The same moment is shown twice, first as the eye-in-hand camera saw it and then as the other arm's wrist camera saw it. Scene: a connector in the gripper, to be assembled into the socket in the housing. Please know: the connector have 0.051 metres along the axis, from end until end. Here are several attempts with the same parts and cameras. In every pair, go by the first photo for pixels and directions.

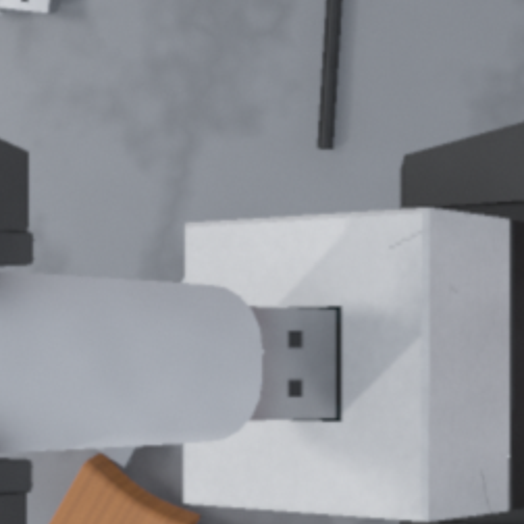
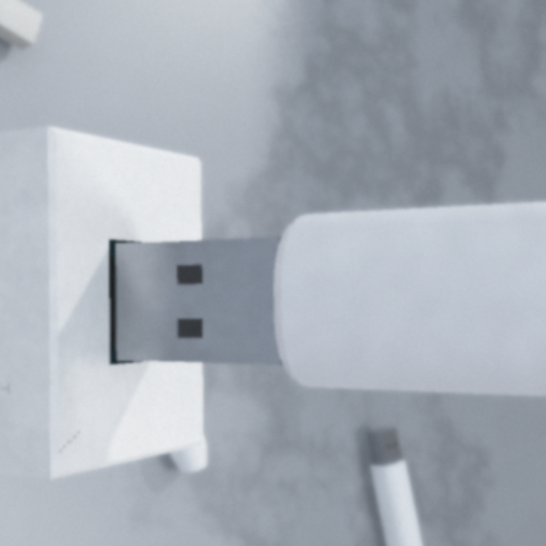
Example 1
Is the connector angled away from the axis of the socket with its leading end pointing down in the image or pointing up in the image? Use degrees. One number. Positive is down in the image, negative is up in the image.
0.0
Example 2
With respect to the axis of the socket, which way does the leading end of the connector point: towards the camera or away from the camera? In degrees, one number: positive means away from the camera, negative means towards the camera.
0.0
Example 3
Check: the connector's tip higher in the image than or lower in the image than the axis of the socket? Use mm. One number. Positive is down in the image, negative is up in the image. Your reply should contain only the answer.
0
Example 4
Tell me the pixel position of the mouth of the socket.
[296, 363]
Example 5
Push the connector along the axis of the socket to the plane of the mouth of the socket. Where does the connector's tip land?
[296, 363]
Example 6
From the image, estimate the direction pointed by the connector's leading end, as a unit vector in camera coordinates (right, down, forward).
[0.67, 0.01, 0.75]

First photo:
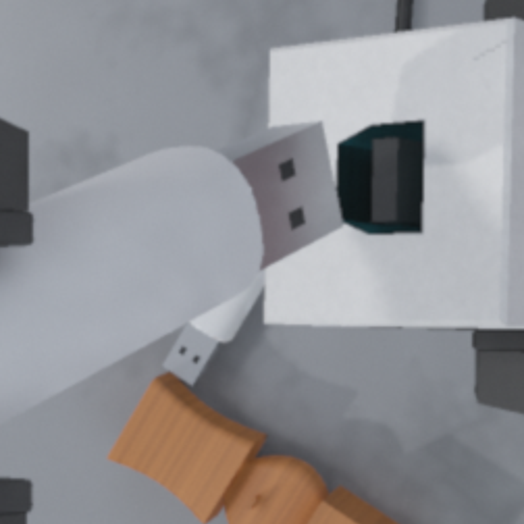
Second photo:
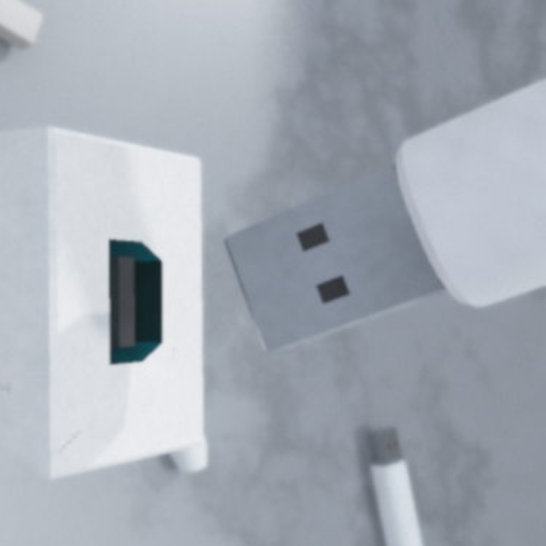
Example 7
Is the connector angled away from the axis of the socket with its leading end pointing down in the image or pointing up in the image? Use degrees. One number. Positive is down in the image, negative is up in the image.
-19.5
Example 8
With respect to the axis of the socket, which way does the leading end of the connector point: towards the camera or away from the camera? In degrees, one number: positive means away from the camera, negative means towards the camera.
+4.2
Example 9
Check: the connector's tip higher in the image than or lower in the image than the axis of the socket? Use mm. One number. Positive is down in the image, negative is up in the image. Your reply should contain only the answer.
+1
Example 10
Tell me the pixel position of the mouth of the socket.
[379, 179]
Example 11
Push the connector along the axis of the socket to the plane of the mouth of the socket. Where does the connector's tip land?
[357, 186]
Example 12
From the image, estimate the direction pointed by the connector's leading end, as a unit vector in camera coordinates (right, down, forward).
[0.65, -0.33, 0.68]

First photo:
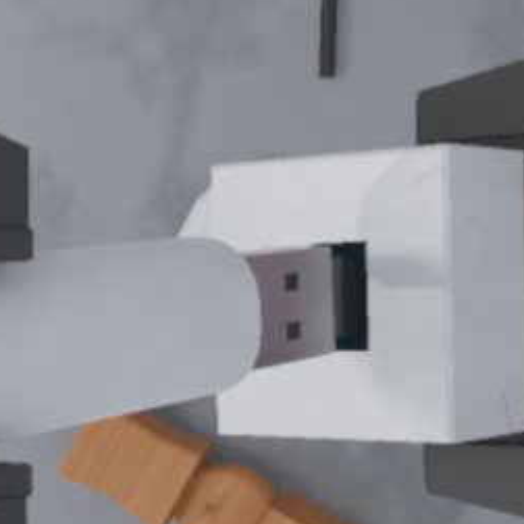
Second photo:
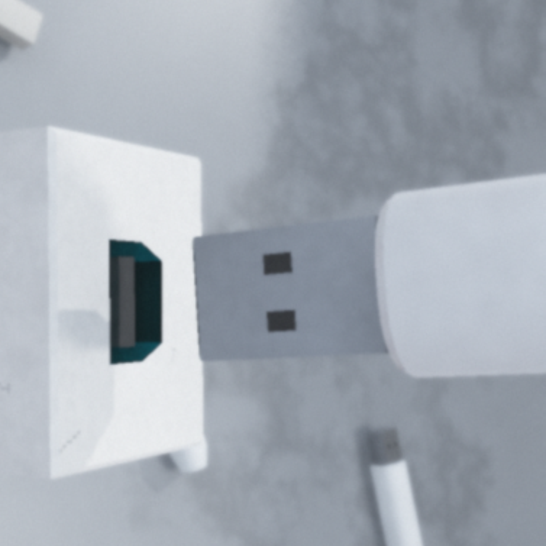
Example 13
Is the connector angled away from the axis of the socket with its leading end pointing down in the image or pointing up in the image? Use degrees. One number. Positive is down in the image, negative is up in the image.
-3.9
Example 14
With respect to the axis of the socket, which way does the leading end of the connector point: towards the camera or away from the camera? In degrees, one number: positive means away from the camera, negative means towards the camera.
+0.1
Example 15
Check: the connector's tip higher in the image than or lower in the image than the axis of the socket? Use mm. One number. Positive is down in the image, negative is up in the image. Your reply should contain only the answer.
0
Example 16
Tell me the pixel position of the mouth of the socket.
[324, 297]
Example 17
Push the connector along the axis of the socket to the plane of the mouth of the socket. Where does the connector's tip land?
[340, 297]
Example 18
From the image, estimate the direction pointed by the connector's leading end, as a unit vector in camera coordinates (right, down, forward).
[0.66, -0.11, 0.74]

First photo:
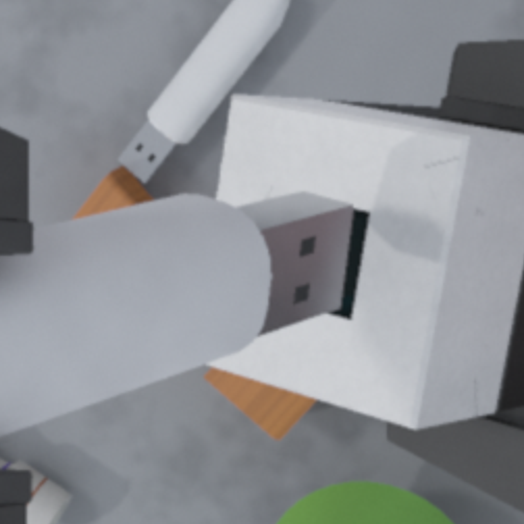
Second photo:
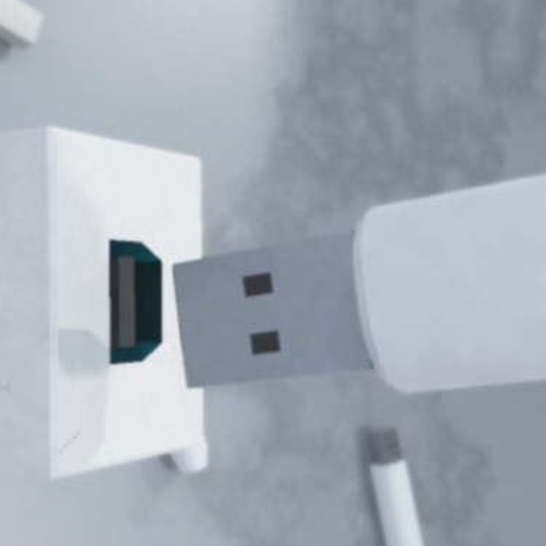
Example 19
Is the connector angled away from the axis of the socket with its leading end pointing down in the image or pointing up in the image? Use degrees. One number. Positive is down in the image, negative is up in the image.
-7.9
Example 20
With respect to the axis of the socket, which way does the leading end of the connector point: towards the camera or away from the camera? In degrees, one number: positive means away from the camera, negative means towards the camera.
-1.6
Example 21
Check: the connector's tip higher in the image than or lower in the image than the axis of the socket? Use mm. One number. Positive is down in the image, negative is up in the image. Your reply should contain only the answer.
-1
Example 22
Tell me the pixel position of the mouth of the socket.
[318, 256]
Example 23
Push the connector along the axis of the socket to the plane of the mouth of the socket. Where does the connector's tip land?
[353, 242]
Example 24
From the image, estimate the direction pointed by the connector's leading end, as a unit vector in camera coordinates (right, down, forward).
[0.68, -0.21, 0.70]

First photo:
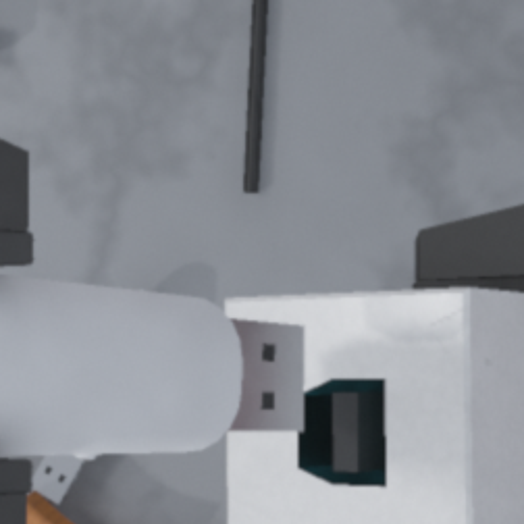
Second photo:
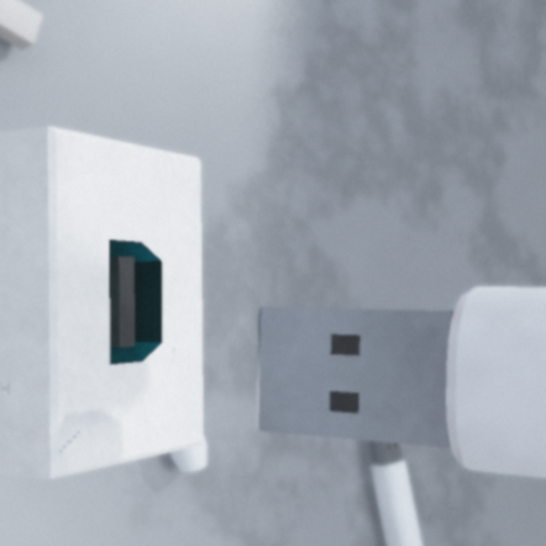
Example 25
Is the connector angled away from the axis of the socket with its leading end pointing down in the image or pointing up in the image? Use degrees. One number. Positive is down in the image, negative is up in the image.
+1.5
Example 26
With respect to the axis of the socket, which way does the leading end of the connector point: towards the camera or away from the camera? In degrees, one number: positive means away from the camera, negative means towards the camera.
-0.2
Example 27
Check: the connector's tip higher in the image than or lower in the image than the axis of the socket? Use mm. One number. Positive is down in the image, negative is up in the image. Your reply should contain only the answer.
-4
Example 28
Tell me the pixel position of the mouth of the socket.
[340, 432]
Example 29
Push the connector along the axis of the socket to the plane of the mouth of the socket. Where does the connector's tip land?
[322, 377]
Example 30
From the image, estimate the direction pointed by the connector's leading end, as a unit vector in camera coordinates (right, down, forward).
[0.61, 0.04, 0.79]

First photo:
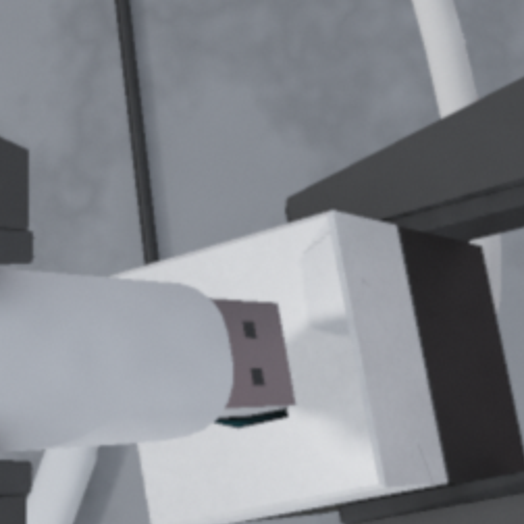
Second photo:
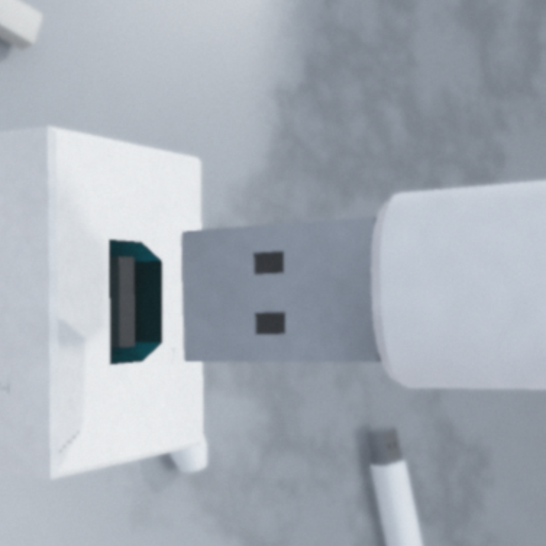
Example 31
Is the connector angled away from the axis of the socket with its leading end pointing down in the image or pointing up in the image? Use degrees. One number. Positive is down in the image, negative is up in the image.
-1.5
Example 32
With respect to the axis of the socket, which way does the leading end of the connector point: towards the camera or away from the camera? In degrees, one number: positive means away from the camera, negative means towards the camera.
+0.3
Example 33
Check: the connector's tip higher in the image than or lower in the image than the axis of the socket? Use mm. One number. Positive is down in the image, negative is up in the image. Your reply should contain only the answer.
-1
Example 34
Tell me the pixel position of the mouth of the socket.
[237, 376]
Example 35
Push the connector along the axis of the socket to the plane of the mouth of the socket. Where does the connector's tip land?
[291, 365]
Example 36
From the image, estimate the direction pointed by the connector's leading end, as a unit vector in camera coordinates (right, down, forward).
[0.58, 0.01, 0.82]
